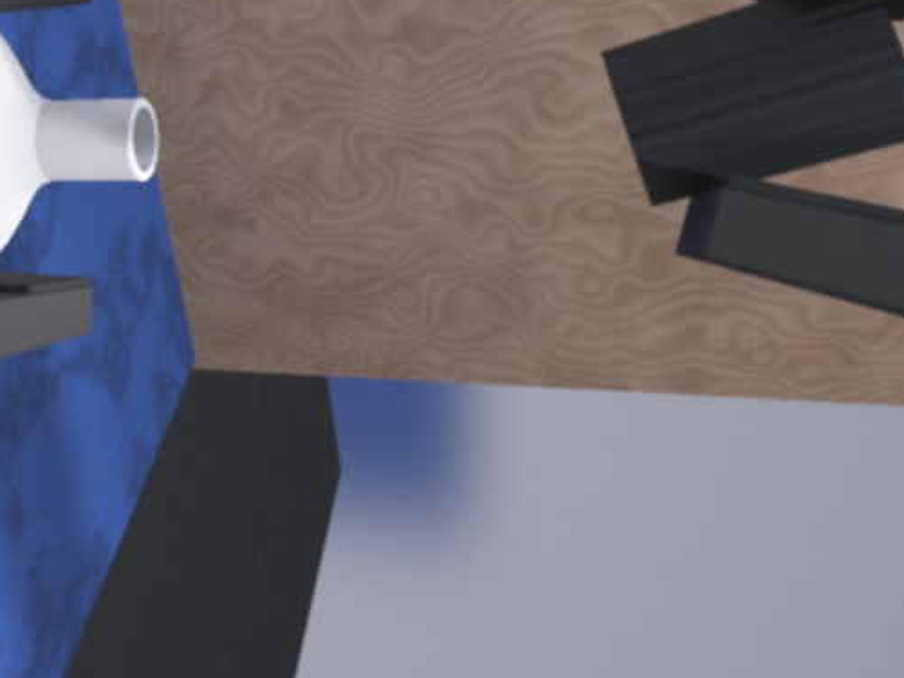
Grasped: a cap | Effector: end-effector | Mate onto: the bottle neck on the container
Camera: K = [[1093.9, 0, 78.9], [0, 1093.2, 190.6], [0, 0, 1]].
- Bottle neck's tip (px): x=144, y=139
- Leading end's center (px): x=625, y=129
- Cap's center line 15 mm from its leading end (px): x=779, y=85
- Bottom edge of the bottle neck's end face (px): x=144, y=180
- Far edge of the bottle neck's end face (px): x=158, y=139
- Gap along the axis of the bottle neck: 63.0 mm
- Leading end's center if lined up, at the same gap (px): x=619, y=133
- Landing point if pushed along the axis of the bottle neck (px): x=101, y=136
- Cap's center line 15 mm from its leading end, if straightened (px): x=785, y=126

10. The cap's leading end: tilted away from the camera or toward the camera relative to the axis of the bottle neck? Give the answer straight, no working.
Away

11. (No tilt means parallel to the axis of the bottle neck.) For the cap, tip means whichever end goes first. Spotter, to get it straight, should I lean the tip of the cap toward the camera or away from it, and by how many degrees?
Toward the camera, 1.9°

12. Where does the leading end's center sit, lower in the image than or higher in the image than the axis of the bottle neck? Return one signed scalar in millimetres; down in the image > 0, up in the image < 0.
-0.6

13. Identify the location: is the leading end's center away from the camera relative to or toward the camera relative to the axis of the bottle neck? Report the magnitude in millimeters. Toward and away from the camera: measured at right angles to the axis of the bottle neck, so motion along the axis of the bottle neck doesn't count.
16.0 mm toward
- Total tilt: 17.1°
